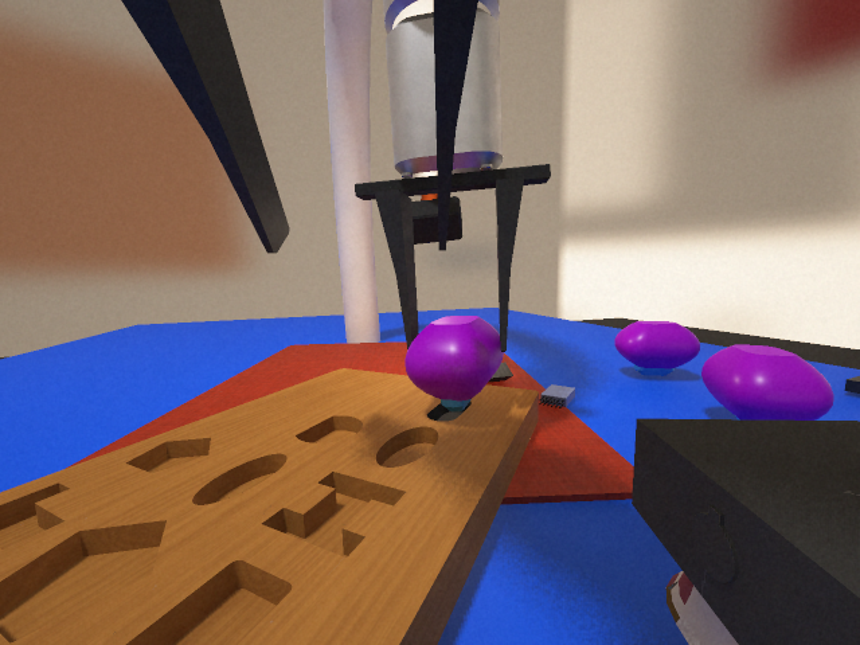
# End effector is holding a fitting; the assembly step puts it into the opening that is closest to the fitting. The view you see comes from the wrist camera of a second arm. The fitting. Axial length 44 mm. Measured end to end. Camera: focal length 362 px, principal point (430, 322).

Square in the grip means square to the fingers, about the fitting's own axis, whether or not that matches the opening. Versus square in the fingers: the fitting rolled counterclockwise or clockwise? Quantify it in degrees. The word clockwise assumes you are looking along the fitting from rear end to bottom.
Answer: 14° clockwise

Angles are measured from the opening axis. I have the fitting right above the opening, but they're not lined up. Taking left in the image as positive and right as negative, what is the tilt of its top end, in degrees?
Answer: 2°

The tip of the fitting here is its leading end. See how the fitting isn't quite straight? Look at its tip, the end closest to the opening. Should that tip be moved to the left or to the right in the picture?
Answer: Left

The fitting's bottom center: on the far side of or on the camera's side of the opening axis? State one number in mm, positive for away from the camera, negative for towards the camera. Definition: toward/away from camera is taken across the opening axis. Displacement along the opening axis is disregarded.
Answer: -2.4

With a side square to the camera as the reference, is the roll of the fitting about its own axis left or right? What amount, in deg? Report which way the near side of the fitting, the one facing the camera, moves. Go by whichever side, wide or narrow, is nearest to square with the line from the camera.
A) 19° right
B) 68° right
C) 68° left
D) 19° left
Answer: D

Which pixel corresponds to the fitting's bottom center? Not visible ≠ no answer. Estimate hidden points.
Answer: (459, 404)

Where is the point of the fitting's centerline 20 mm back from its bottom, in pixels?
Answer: (457, 366)

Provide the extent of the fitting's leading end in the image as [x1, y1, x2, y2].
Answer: [448, 398, 470, 412]

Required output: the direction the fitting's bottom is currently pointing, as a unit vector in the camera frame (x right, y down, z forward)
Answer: [0.06, 0.99, 0.15]

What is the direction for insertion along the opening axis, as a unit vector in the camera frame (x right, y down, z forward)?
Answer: [0.02, 0.99, 0.13]

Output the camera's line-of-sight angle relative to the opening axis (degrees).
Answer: 69

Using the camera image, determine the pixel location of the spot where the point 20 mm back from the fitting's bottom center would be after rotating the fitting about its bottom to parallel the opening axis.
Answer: (459, 366)

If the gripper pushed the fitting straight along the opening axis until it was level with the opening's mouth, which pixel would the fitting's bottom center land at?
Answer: (459, 410)
